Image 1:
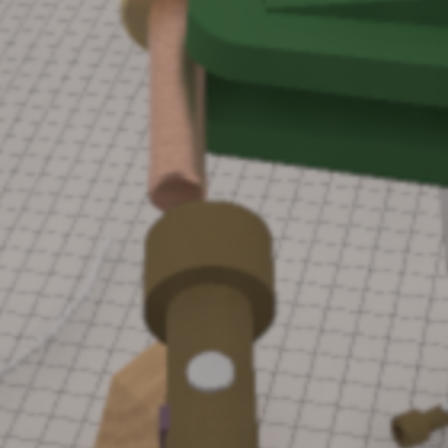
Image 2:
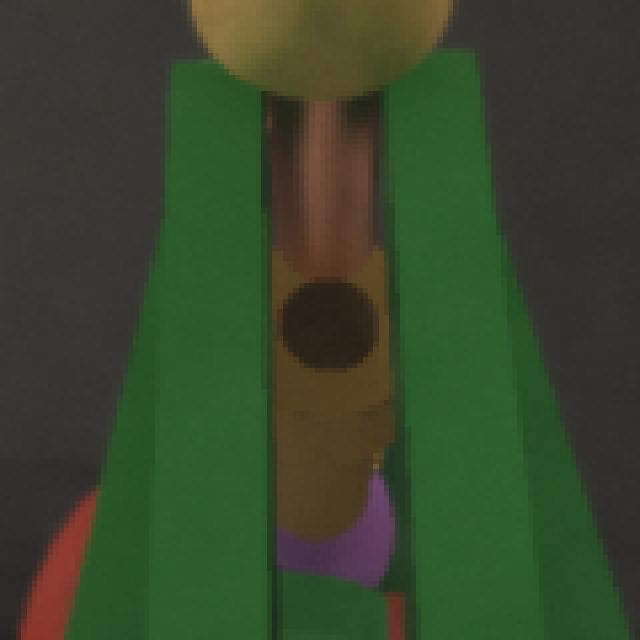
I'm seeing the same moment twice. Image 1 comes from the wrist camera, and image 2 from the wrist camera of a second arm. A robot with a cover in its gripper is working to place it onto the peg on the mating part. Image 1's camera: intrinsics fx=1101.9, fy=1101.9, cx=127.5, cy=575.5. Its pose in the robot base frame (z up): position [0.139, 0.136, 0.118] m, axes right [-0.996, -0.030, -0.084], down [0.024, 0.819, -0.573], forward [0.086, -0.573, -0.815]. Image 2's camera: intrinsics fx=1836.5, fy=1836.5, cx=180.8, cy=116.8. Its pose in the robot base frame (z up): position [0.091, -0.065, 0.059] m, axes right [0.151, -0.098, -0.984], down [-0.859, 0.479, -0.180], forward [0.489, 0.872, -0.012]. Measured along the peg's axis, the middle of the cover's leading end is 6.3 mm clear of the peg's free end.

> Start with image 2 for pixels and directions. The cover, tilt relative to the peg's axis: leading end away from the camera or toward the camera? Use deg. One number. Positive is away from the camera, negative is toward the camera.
0
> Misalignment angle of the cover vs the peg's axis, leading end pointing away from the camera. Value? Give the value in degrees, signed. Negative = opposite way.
0
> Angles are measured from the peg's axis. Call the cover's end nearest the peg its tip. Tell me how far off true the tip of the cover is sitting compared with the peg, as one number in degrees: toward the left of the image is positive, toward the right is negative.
-2°
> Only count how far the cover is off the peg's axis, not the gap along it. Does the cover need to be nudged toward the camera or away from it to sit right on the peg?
Away from it
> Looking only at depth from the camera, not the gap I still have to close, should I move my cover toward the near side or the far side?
Toward the far side.
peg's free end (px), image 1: (177, 196)
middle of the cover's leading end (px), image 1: (208, 246)
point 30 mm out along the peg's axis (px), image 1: (179, 444)
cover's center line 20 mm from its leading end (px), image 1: (211, 407)
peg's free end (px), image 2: (325, 238)
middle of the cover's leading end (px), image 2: (329, 324)
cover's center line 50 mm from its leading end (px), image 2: (309, 550)
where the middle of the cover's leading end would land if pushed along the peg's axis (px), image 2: (328, 283)
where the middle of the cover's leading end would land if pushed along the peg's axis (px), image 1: (207, 199)
